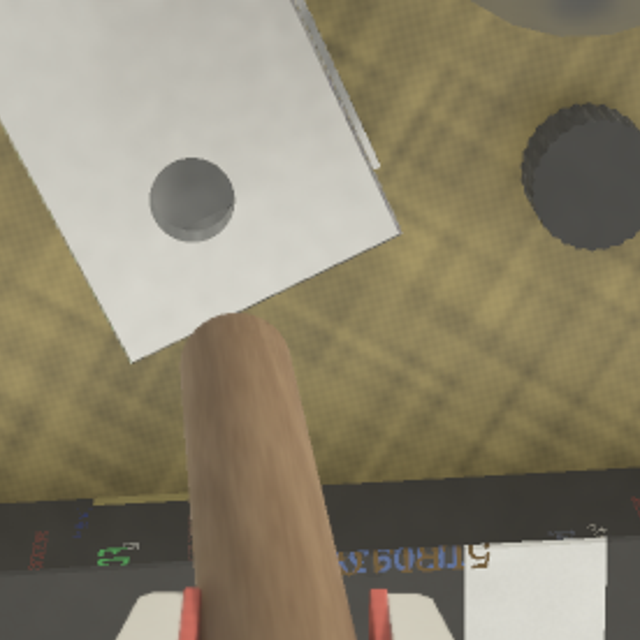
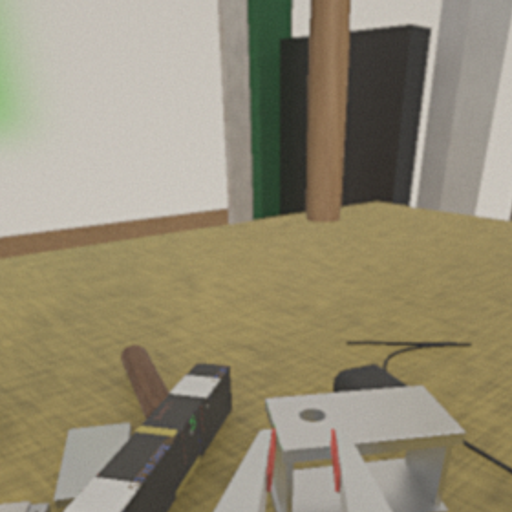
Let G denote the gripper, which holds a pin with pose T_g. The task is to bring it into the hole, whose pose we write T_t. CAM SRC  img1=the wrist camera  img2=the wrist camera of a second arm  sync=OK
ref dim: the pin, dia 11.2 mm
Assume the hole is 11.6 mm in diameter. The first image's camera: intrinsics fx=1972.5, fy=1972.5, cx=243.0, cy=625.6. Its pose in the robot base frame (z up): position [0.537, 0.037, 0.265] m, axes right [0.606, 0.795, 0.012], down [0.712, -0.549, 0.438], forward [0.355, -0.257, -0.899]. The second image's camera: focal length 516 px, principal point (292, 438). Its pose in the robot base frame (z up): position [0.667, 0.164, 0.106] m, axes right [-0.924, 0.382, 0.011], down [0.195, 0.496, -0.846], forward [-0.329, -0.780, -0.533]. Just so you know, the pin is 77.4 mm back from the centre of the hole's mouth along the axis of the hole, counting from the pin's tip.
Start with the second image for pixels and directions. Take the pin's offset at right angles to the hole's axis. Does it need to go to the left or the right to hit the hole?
left
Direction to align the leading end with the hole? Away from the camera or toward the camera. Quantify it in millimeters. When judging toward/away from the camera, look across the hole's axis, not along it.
away, 5.6 mm
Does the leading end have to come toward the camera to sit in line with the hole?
no
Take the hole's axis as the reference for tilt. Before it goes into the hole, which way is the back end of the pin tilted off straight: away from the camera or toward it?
The back end is tilted 2.3° toward the camera.
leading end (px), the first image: (235, 366)
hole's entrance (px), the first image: (192, 200)
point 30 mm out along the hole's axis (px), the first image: (189, 260)
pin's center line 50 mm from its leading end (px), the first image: (266, 572)
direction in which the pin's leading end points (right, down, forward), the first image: [-0.05, -0.44, 0.90]
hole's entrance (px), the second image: (312, 415)
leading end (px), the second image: (323, 218)
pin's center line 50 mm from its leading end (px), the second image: (329, 24)
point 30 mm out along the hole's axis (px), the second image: (314, 347)
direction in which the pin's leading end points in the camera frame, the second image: [0.00, 0.82, 0.57]
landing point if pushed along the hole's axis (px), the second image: (315, 422)
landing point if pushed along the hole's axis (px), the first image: (230, 183)
